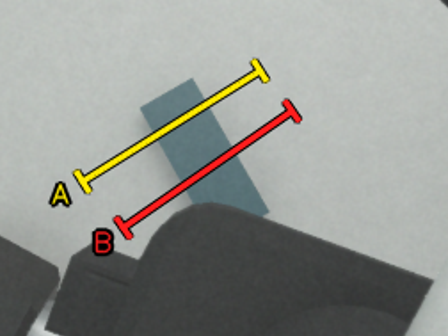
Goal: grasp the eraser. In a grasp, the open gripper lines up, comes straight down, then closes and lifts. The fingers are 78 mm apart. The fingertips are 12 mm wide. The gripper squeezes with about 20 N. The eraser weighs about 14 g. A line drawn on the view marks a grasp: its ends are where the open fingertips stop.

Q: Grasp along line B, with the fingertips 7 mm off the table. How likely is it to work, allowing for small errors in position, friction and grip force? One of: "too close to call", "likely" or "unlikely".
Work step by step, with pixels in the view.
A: Open fingertips: (123, 227) and (292, 111)
Way in: clear.
The fingers overlap it by 5 mm from their tips.
Width at the pads: 23 mm
Once gripped, the pads press on it head-on.
Weight: about 14 g
Center of mass: (204, 159), 4 mm horizontally from the middle of where it's gripped
The pads can hold that.
Answer: likely
